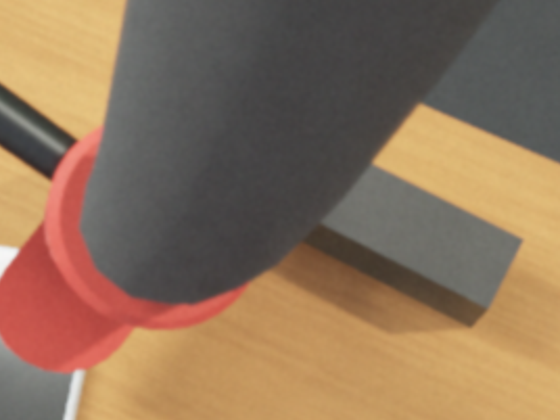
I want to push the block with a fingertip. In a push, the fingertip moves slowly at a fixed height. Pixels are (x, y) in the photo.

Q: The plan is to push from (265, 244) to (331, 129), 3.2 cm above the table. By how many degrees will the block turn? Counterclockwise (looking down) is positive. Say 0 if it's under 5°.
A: -44

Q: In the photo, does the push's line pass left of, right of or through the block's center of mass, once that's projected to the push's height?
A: Left of it

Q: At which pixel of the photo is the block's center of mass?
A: (395, 235)

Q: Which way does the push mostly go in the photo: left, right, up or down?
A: up
